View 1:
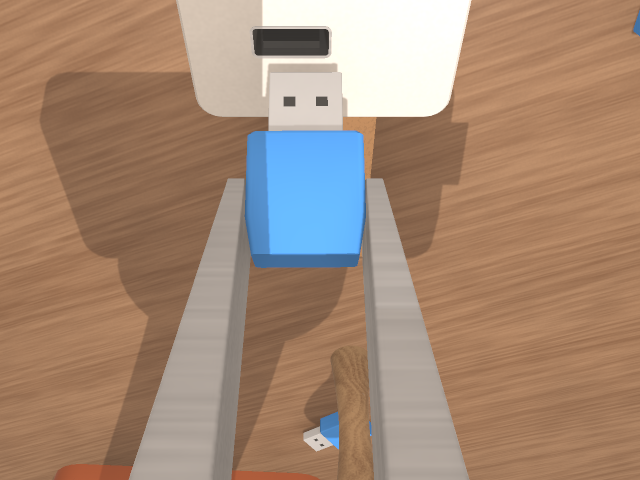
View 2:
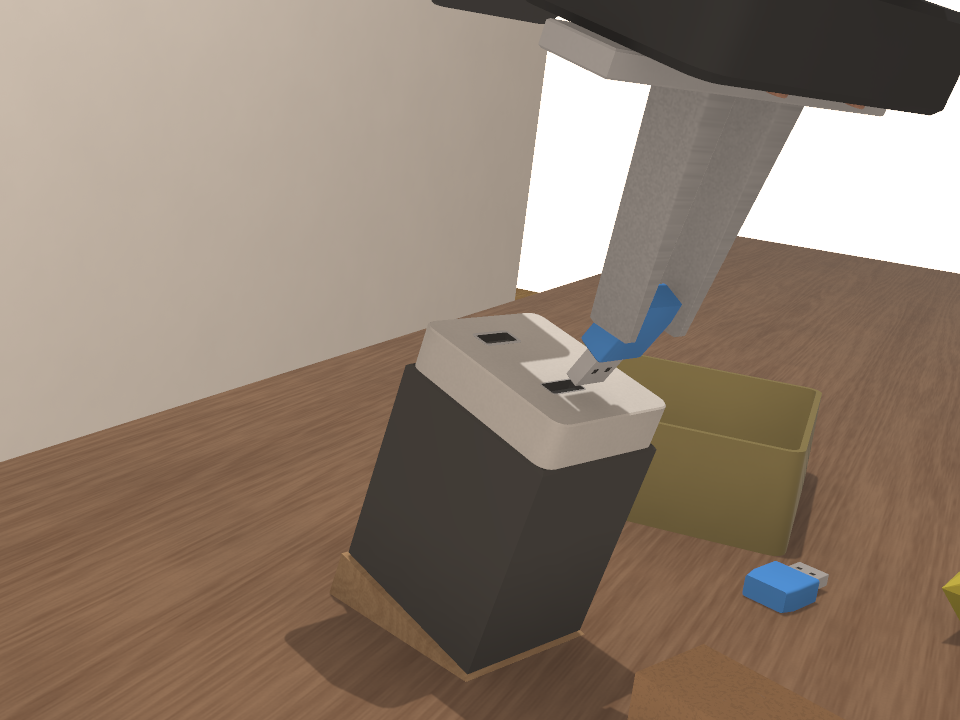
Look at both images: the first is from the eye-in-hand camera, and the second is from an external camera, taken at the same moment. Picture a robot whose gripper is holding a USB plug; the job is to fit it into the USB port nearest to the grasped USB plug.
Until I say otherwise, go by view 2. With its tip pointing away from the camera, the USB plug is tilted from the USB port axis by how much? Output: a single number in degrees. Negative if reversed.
11

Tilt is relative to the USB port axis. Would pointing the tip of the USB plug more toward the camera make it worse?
No

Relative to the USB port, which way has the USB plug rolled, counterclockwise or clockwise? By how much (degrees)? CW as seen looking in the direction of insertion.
0 degrees
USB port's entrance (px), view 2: (563, 386)
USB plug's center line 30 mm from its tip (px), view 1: (305, 248)
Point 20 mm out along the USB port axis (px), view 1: (287, 121)
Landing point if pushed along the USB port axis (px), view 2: (579, 392)
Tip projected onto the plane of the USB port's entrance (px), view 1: (306, 62)
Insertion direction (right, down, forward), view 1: [0.00, -0.79, 0.62]
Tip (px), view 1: (305, 78)
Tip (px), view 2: (584, 377)
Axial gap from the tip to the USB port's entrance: 4.7 mm
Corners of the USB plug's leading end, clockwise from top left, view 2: (565, 373), (594, 369), (603, 382), (574, 386)

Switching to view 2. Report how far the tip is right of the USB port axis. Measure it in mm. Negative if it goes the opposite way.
4.6

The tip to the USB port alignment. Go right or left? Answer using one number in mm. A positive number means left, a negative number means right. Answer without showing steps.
4.6
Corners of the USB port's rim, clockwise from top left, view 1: (252, 28), (329, 28), (328, 55), (254, 55)
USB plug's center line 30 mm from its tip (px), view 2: (650, 301)
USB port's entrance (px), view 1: (291, 42)
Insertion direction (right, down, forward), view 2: [-0.29, 0.87, 0.40]

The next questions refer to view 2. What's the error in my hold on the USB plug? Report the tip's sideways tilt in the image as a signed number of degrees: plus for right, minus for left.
-16°

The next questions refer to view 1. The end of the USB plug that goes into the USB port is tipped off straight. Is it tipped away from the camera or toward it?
toward
